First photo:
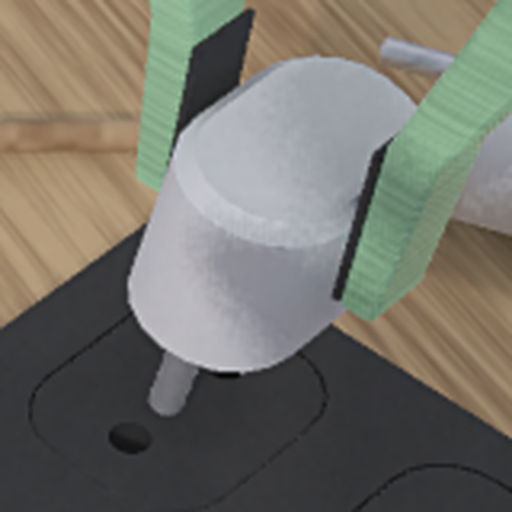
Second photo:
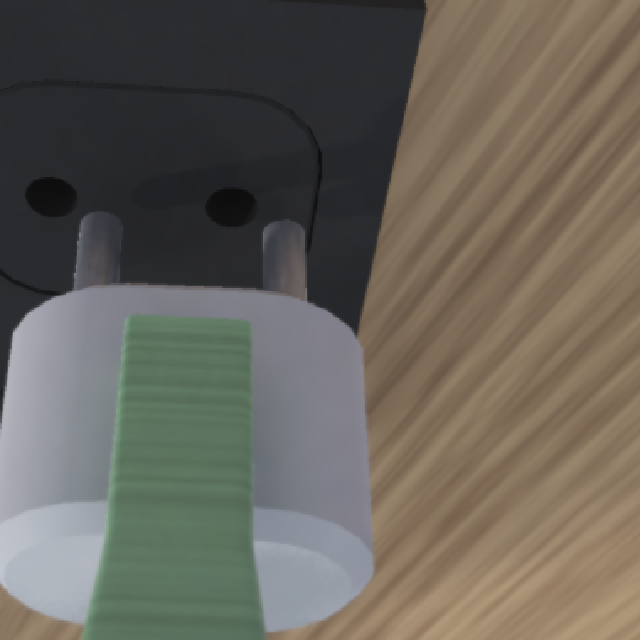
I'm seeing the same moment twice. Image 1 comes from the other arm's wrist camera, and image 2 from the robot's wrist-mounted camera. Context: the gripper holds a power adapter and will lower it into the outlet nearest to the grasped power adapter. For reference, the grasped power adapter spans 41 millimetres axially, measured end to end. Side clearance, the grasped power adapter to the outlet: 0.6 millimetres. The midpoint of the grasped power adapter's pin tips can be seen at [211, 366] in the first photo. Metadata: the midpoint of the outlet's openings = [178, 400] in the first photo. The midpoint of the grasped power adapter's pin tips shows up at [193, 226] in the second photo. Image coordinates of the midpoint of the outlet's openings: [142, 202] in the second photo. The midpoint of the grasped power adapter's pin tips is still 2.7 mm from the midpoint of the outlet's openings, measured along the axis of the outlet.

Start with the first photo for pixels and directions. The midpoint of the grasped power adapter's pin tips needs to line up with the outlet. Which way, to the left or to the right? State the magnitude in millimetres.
3.2 mm left

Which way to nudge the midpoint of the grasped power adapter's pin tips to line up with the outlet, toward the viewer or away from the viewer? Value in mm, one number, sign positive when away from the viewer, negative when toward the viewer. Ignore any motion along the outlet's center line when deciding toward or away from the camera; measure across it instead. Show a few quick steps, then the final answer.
The first photo: tip at [211, 366], outlet at [178, 400]
The second photo: tip at [193, 226], outlet at [142, 202]
Let g be the gap along the axis, d the offset away from the first photo's camera, and s the offset to the right in the first photo
s ≈ 3.2 mm
In the first photo it looks 5.1 mm out along the axis: 0.7 g + 0.71 d - 0.01 s = 5.1
In the second photo it looks 1.9 mm out along the axis: 0.65 g - 0.41 d + 0.63 s = 1.9
Solving: g = 2.7 mm, d = 4.6 mm
Answer: -4.6

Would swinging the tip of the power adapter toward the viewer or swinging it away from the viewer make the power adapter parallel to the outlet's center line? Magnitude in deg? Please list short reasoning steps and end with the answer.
Tip at [211, 366]
30 mm back along its center line: [279, 205]
If it were straight, that would be at [254, 189]
The difference has a component of 9.7 px toward the viewer
At about 5.62 px/mm, that's 9.7 / 5.62 = 1.7 mm
Its rear end leans asin(1.7 / 30) = 3° that way, so its tip points away from the viewer
Answer: 3° toward

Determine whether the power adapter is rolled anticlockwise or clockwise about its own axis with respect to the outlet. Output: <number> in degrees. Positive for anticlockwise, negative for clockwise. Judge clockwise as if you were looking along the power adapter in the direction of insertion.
+1

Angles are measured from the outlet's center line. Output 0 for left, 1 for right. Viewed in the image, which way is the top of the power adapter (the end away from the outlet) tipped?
1

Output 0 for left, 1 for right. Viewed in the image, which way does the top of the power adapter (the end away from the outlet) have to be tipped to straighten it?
0
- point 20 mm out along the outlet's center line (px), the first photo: [204, 287]
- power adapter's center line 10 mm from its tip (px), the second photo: [189, 301]
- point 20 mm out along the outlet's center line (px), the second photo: [130, 341]
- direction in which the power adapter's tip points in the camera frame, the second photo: [0.02, -0.84, 0.55]
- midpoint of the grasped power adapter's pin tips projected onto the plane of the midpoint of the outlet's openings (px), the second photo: [193, 208]
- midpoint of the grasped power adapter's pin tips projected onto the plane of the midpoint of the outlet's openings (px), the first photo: [208, 381]
